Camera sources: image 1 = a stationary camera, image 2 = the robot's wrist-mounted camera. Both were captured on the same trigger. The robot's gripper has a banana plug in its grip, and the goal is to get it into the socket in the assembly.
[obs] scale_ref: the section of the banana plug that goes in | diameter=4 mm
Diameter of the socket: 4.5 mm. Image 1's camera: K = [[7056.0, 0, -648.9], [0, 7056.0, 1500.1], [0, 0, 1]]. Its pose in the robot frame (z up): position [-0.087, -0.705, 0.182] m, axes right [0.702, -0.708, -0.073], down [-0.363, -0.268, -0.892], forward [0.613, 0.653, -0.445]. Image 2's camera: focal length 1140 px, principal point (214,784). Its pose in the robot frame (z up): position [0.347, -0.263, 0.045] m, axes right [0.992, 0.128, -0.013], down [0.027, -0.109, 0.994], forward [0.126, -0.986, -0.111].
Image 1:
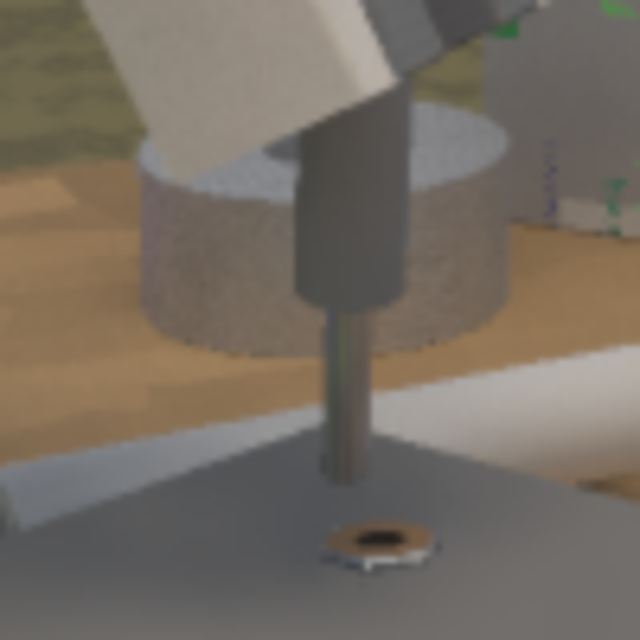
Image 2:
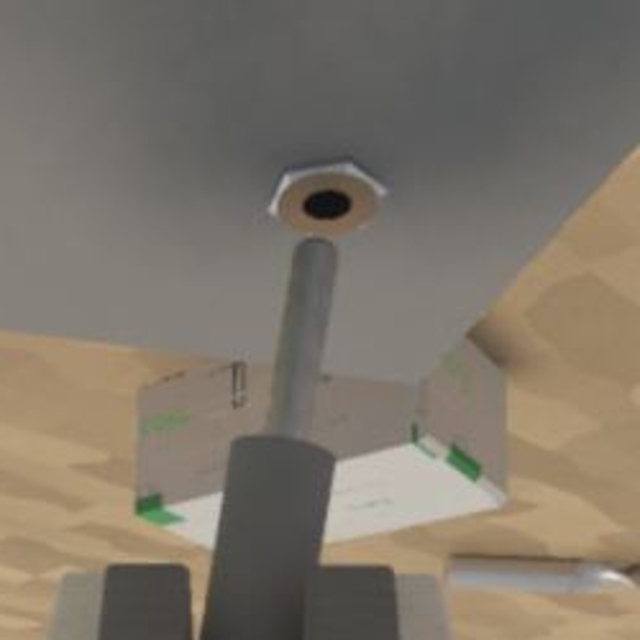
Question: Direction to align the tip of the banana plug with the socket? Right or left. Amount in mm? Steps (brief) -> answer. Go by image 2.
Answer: Tip at (317,245), socket at (327,204)
Gap along the axis ≈ 5.5 mm
Pushed straight in, it lands at (318,185)
Its miss has a component of 9.2 px left
Scale that way ≈ 11.44 px/mm
Offset = 9.2 / 11.44 = 0.8 mm
Final answer: Right, 0.8 mm
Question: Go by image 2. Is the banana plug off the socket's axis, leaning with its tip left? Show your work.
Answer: Tip at (317,245)
30 mm back along its center line: (260,589)
If it were straight, that would be at (316,584)
The difference has a component of 57.0 px left
At about 11.79 px/mm, that's 57.0 / 11.79 = 4.8 mm
Its back end leans asin(4.8 / 30) = 9° that way, so its tip points right
Final answer: No
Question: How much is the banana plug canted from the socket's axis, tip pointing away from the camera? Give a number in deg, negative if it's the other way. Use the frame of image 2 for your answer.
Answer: -7
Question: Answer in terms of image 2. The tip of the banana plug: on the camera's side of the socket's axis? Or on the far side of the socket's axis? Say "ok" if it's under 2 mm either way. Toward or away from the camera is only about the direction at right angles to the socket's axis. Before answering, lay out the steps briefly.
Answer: Image 2: tip at (317,245), socket at (327,204)
Image 1: tip at (344,476), socket at (380,540)
Let g be the gap along the axis, d the offset away from image 2's camera, and s the offset to the right in image 2
s ≈ -0.8 mm
In image 2 it looks 3.1 mm out along the axis: 0.84 g + 0.55 d = 3.1
In image 1 it looks -2.9 mm across the axis (right is positive): 0.91 d + 0.42 s = -2.9
Solving: g = 5.5 mm, d = -2.8 mm
Final answer: Camera's side
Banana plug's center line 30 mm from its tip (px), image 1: (353,154)
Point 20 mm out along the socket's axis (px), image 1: (378,311)
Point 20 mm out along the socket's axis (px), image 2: (326,420)
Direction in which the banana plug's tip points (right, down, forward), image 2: [0.16, -0.99, -0.02]
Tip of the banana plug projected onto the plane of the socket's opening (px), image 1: (345,539)
